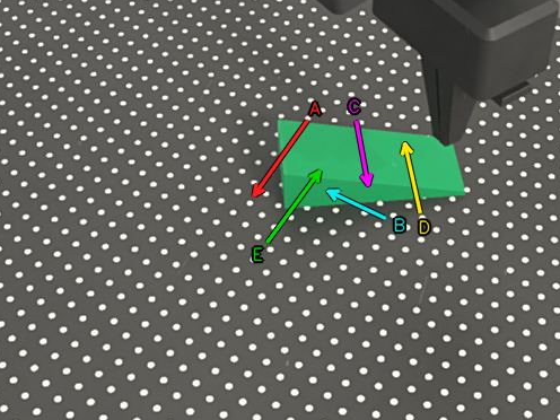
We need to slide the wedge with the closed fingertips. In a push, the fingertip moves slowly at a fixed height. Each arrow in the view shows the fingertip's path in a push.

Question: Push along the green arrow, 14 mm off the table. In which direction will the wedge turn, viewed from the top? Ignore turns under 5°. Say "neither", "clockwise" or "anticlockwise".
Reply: clockwise
